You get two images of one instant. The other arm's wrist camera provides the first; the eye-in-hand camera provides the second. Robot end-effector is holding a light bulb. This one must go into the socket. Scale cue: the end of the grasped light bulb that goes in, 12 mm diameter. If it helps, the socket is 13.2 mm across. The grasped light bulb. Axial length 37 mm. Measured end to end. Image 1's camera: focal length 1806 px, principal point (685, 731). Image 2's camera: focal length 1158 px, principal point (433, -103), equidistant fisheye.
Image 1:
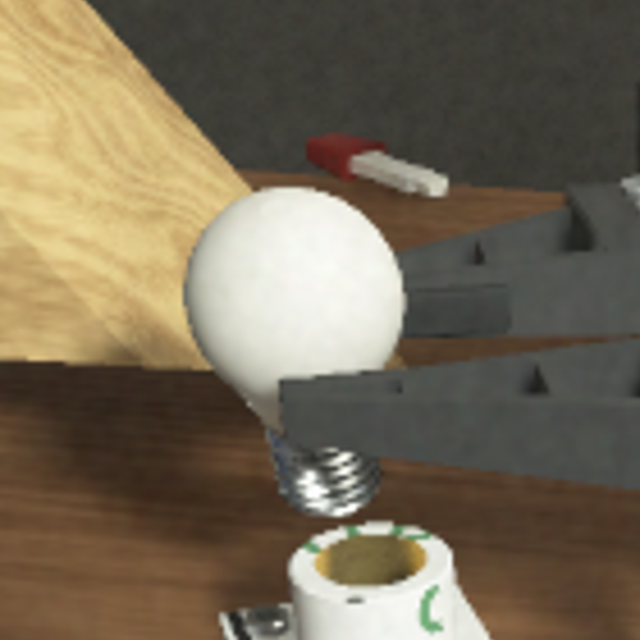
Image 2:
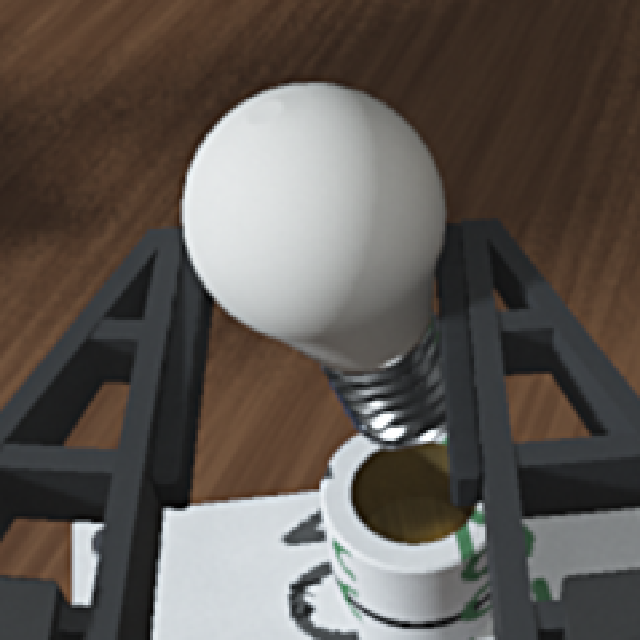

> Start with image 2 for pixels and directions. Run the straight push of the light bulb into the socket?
No. Swing the light bulb's rear end 17° right and 5° toward the camera, pivoting on its bottom. Shift the light bulb 3.7 mm toward the camera. Then push it straight in.

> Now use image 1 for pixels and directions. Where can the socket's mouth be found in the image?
(371, 560)

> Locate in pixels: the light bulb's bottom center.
(331, 483)

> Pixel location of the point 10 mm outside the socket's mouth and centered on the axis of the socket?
(364, 482)

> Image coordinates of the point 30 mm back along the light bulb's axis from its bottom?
(288, 264)

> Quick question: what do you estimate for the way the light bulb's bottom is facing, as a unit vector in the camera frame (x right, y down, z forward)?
[-0.01, 0.63, 0.78]

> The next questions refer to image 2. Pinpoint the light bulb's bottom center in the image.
(411, 404)

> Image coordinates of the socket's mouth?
(414, 490)

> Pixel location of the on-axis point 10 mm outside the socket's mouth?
(411, 436)

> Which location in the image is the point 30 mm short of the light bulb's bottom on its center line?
(295, 175)

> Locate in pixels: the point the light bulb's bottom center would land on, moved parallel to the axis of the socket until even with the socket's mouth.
(414, 461)

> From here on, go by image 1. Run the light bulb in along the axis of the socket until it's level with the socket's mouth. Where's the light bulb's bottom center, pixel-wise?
(339, 562)

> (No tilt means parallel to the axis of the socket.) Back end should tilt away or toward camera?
away
